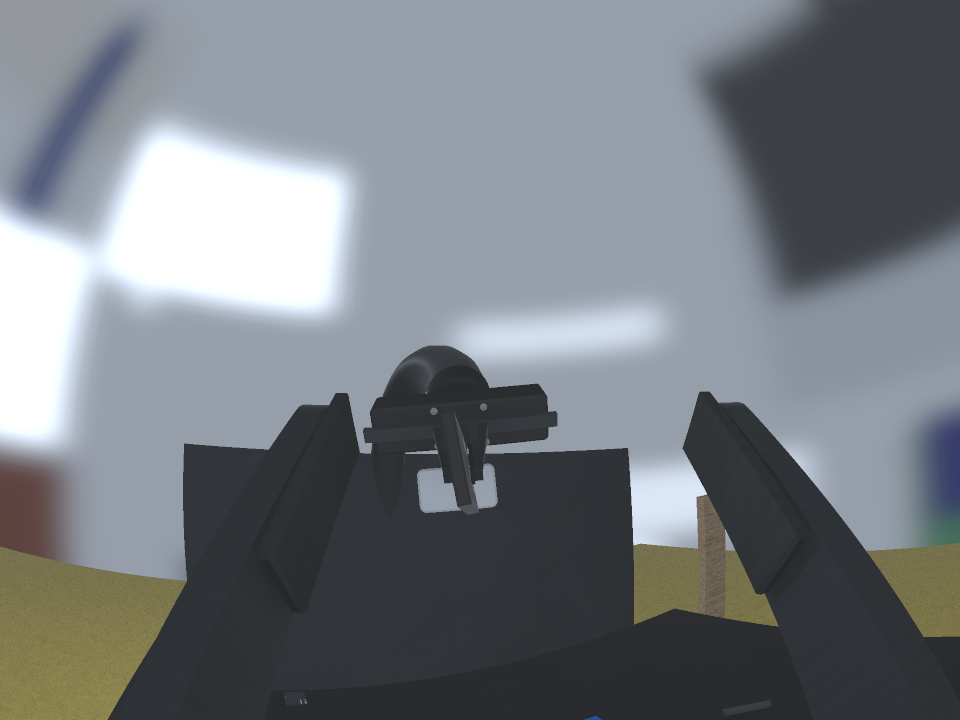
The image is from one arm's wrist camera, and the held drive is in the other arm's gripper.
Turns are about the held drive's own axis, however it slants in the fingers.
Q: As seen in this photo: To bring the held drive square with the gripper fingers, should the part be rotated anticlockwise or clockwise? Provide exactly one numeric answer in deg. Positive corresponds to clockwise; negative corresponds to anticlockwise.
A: 6
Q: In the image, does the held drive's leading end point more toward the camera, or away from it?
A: toward
